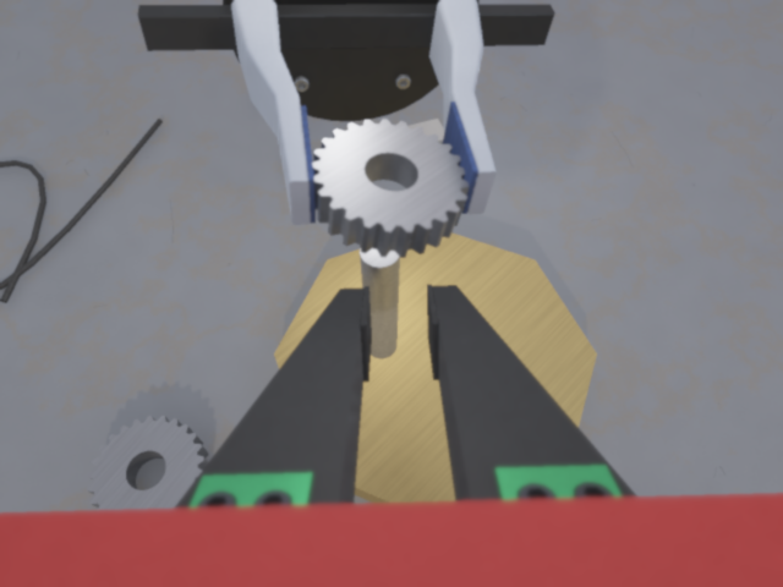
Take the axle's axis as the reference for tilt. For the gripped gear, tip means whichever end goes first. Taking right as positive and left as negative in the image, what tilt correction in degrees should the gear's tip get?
7.5°
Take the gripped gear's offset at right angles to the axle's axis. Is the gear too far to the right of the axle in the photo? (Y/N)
Y
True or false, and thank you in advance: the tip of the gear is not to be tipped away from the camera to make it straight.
False
